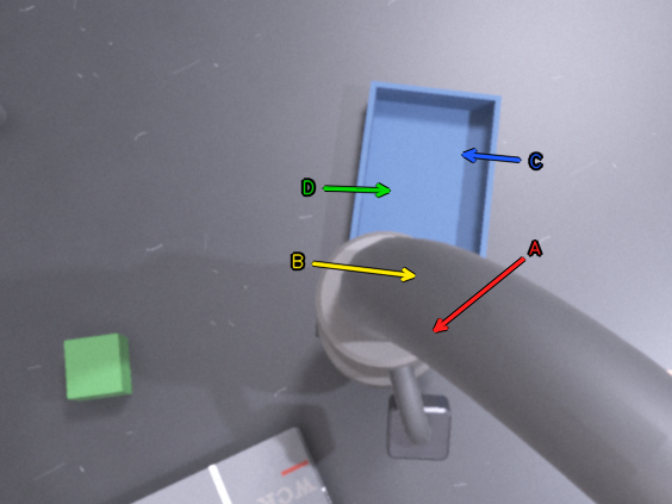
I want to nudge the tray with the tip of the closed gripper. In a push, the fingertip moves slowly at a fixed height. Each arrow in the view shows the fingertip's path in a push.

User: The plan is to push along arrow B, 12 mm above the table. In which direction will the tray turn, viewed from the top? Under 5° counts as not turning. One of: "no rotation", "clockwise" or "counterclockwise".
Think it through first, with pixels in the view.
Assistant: The push goes from [313, 263] to [412, 275].
In the view, it goes mostly right.
The center of mass is at [423, 193].
The push's line passes below the center of mass.
Pushing right, below the center of mass, turns it counterclockwise.
Answer: counterclockwise
